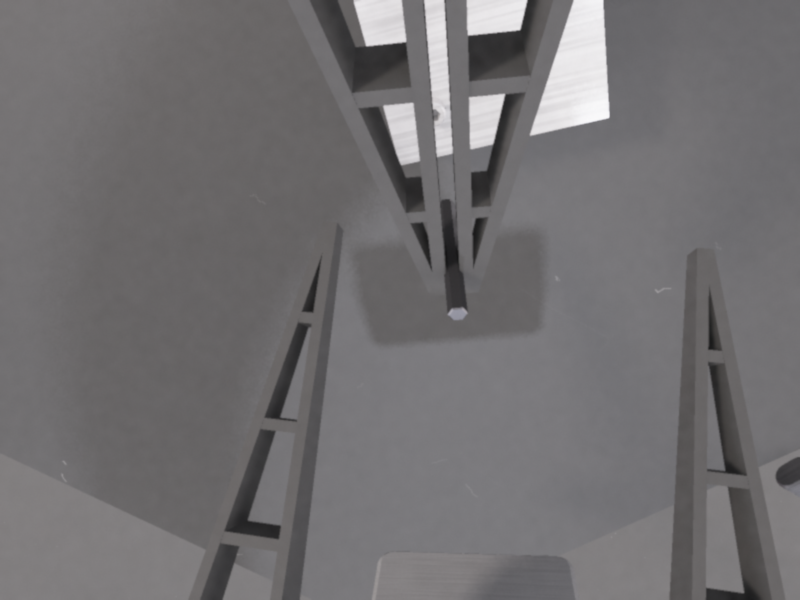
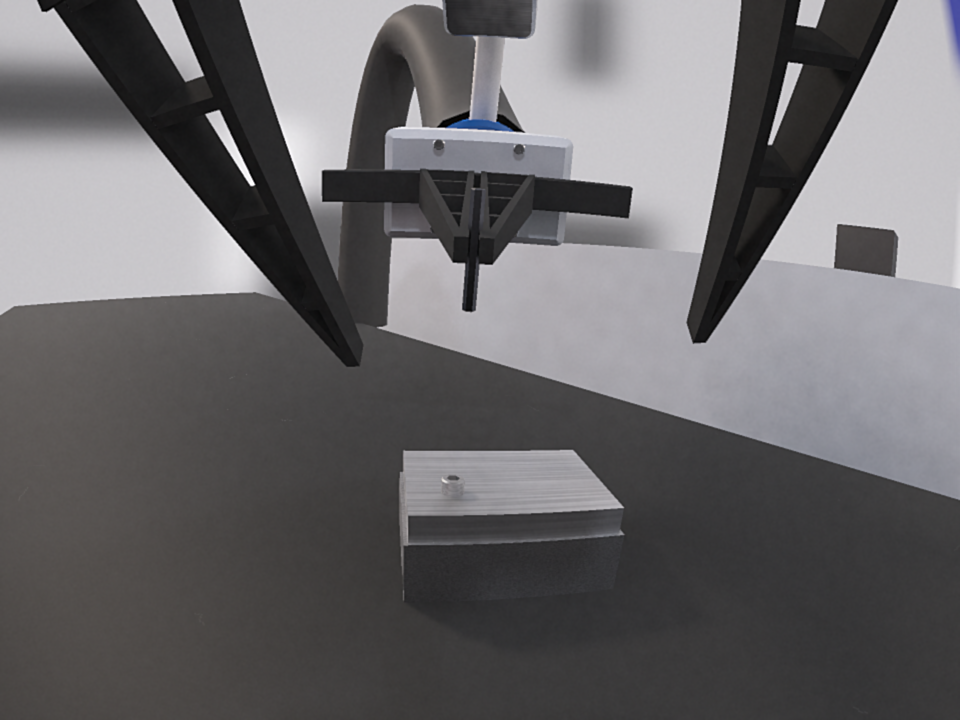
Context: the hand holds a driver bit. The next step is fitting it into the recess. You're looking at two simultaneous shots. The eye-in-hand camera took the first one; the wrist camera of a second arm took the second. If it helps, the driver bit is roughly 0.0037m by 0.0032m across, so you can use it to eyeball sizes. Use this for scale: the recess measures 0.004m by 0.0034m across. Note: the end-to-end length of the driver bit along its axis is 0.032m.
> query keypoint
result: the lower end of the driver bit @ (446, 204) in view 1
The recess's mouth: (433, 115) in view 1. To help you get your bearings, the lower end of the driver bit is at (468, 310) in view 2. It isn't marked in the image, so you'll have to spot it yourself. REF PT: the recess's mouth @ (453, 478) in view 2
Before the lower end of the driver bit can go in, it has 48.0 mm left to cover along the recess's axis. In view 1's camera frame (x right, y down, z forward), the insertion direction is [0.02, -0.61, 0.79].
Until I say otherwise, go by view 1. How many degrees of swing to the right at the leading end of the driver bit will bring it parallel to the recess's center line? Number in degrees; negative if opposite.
1
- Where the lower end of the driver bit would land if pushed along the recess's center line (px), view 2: (459, 480)
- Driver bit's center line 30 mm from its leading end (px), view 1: (457, 307)
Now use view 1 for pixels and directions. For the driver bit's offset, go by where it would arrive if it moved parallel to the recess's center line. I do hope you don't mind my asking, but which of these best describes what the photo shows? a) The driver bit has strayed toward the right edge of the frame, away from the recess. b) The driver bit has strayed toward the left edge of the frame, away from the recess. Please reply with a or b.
a
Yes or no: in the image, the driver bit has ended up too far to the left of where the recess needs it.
No
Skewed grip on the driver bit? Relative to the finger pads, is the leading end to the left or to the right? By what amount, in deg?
Left, 1 degree
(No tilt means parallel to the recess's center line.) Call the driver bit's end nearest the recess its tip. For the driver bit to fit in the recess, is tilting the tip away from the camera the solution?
Yes
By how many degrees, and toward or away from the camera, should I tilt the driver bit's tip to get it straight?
9 degrees, away from the camera.
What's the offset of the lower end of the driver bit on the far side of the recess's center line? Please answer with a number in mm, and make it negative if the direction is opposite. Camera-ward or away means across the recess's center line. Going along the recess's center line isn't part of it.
1.2
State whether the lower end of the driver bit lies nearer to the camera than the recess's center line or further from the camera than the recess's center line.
Further
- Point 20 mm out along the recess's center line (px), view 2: (456, 411)
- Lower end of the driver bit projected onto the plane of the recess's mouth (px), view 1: (440, 119)
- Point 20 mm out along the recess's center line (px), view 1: (435, 145)
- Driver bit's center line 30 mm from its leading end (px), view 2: (478, 195)
